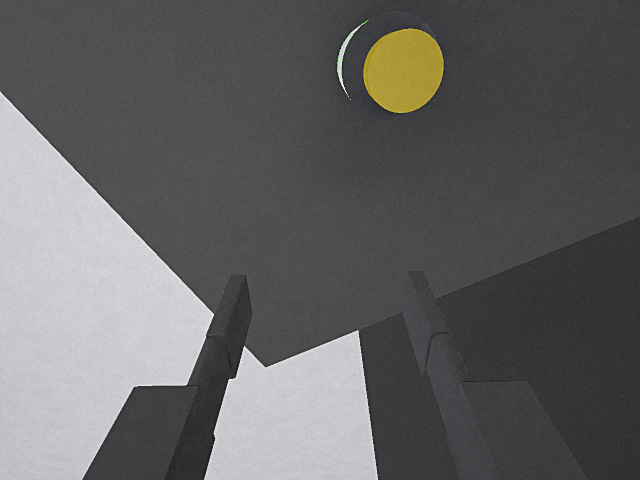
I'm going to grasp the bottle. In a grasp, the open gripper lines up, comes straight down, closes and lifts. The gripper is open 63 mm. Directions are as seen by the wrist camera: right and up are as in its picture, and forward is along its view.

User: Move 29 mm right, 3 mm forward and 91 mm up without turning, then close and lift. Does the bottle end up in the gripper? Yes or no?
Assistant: Yes

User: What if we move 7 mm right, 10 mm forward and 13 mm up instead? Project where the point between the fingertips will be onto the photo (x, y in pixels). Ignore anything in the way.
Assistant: (341, 260)

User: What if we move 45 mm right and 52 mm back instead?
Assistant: (508, 326)

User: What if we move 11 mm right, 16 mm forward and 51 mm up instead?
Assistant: (349, 176)

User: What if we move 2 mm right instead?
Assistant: (332, 293)
